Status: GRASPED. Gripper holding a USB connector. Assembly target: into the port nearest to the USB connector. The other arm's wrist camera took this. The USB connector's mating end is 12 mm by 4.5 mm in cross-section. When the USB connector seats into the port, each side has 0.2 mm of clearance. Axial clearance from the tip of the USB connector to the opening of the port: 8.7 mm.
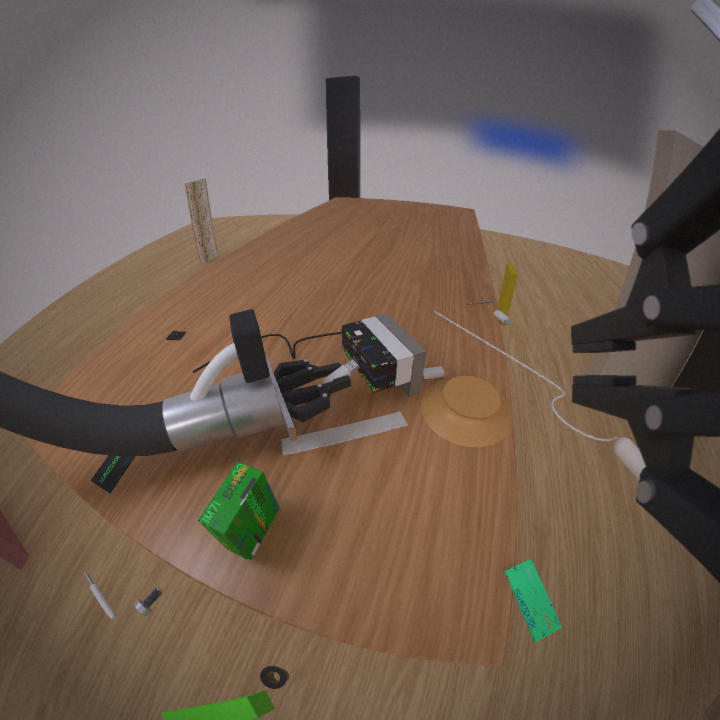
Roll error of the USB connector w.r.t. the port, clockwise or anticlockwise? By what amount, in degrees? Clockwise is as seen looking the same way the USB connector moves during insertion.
Hard to tell from this view: somewhere between 12° clockwise and 30° anticlockwise. I'd look again from closer, or from another side.
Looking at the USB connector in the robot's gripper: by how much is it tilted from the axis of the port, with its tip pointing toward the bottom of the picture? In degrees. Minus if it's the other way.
-20
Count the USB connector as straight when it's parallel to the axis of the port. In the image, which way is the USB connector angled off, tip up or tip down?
Tip up
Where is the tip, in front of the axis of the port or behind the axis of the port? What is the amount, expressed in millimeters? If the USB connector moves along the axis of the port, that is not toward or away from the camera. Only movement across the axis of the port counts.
Can't tell exactly from this view: probably between 11.0 mm in front and 3.0 mm behind. I'd look again from closer, or from another side.
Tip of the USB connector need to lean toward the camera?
No
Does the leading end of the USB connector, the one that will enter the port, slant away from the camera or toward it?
toward
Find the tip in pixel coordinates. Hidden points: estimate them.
(356, 363)
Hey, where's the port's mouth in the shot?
(363, 360)
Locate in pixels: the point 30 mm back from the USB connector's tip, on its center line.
(333, 379)
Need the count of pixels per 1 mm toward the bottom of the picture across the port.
0.9
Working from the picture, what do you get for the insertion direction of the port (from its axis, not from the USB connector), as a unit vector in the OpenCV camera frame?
[0.91, -0.27, 0.33]
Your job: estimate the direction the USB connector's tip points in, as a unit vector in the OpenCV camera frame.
[0.80, -0.58, 0.16]
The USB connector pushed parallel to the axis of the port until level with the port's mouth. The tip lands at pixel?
(363, 361)
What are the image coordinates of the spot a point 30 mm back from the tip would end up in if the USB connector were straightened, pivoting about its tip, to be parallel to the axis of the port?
(330, 371)
